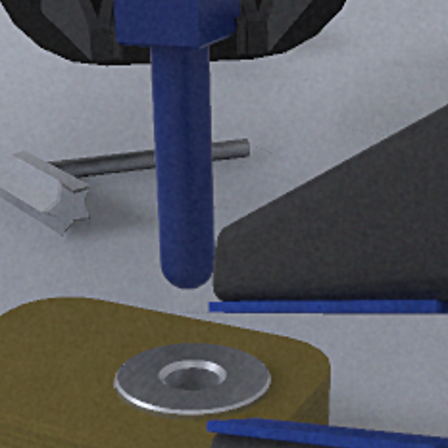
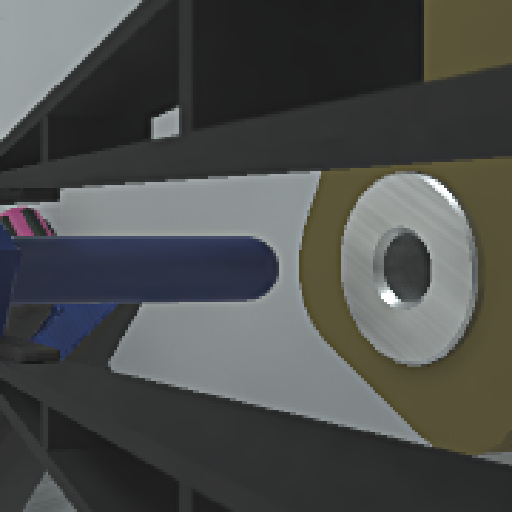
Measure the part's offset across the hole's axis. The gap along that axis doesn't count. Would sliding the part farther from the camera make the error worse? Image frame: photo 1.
No
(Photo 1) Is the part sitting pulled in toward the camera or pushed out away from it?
Pulled in toward the camera, 2.9 mm.
